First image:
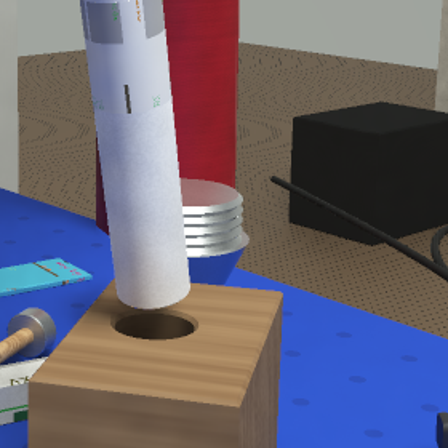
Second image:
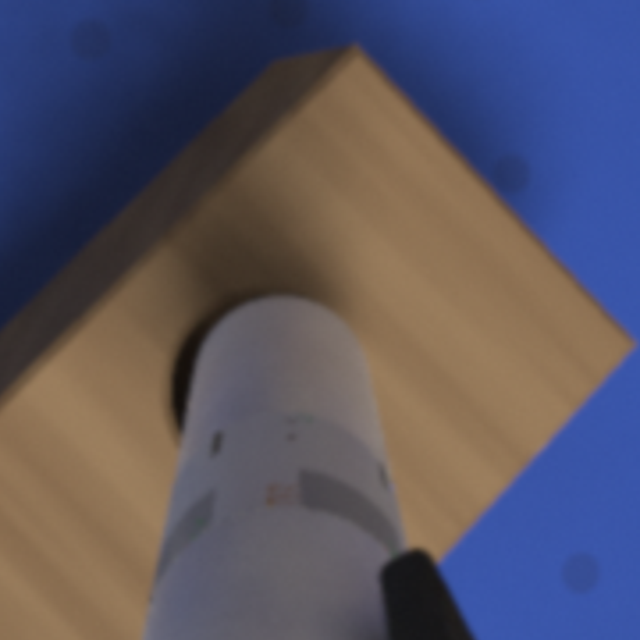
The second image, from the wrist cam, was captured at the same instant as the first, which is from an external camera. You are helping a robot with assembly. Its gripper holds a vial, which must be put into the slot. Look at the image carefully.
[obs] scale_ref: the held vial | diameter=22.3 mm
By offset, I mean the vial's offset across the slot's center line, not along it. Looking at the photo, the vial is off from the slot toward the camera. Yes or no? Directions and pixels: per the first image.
No
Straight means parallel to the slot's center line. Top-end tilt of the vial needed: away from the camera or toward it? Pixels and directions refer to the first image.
The top end needs tilting 11° away from the camera.
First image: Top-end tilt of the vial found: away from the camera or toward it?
The top end is tilted 11° toward the camera.
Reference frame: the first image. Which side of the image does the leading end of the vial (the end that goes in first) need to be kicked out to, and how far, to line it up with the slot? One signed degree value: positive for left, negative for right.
6°
